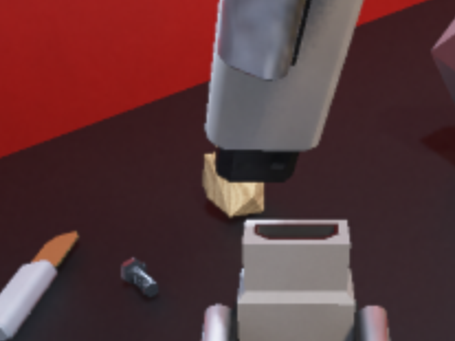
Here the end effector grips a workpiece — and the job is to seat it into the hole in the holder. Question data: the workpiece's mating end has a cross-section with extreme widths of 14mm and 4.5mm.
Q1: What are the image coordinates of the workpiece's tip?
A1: [254, 174]
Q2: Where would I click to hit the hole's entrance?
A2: [296, 231]
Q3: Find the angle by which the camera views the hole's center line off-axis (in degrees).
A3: 63 deg
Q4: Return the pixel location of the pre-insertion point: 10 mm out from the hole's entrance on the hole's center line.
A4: [296, 180]
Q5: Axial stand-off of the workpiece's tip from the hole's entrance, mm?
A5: 11 mm
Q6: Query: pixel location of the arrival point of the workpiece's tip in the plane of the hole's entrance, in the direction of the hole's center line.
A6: [256, 231]
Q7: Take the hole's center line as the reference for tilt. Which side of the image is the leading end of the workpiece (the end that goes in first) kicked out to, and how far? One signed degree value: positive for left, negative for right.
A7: 11°
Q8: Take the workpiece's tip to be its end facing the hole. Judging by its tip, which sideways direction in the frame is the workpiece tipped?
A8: Left
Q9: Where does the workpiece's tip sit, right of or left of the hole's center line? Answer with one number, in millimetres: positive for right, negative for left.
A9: -7
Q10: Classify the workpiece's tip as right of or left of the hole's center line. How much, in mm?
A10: left, 7 mm
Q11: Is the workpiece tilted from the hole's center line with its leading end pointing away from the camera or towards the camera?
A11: away
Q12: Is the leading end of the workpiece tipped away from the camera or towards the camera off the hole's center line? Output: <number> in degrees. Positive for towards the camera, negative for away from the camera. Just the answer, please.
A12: -24
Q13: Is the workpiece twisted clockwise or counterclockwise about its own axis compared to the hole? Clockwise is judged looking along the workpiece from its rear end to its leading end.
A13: counterclockwise
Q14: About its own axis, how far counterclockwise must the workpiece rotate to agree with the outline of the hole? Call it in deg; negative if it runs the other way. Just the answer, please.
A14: -14
